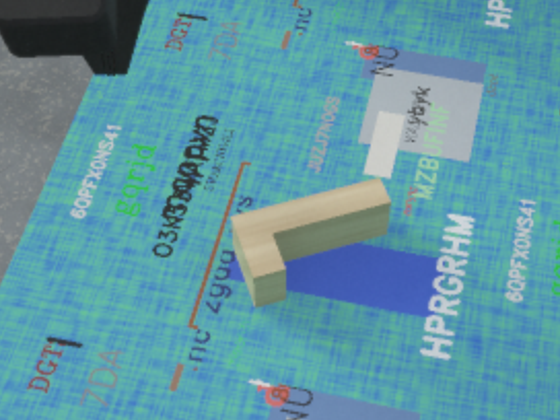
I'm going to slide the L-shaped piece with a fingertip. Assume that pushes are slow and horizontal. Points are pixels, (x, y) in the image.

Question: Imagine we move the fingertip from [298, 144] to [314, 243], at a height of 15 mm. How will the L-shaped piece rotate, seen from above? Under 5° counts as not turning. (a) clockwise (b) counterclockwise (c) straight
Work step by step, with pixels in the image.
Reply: In the image, it goes mostly down.
The center of mass is at [300, 235].
The push's line passes right of the center of mass.
Pushing down, right of the center of mass, turns it clockwise.
Answer: a
